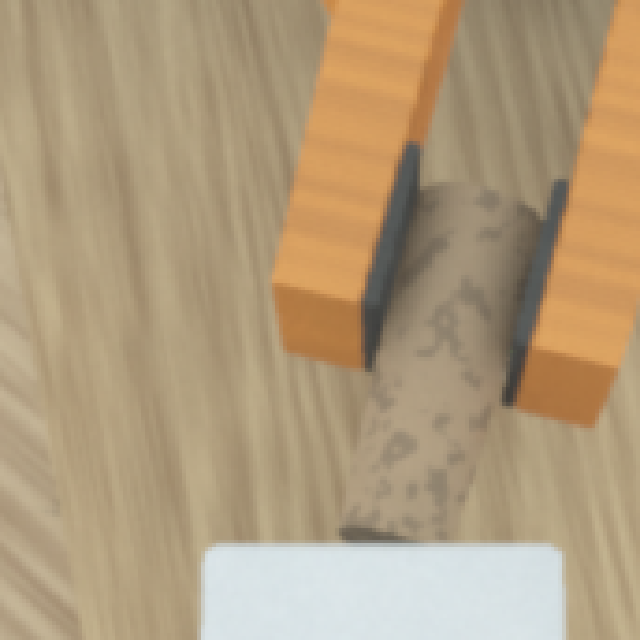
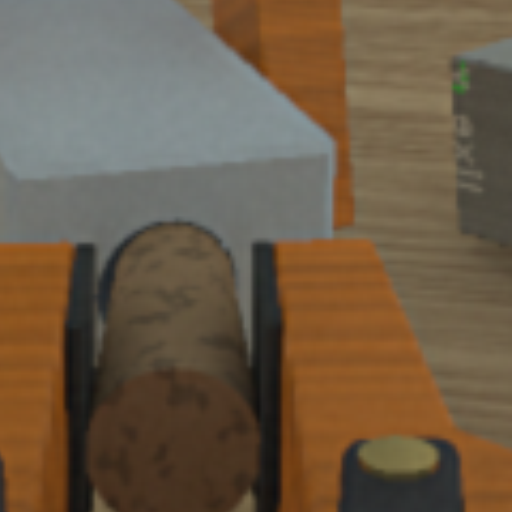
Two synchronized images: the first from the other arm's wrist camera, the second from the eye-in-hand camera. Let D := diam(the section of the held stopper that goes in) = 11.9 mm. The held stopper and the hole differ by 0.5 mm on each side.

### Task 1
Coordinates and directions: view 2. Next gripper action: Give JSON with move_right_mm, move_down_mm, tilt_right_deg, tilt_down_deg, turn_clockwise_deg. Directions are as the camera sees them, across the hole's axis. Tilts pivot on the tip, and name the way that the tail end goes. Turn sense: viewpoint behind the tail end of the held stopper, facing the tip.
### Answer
{"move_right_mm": -0.1, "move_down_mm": 1.7, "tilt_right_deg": 14, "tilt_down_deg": 0, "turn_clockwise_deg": 0}
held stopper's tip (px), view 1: (392, 546)
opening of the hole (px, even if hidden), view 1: (393, 572)
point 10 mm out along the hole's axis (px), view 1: (393, 466)
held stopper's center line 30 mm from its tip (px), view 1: (471, 247)
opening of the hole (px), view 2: (167, 289)
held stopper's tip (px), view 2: (174, 279)
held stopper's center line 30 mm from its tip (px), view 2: (173, 429)
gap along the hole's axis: 2.0 mm
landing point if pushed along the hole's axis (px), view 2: (168, 271)
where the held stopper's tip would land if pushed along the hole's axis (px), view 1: (392, 568)
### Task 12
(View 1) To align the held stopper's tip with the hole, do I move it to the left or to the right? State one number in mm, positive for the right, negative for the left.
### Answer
0.1
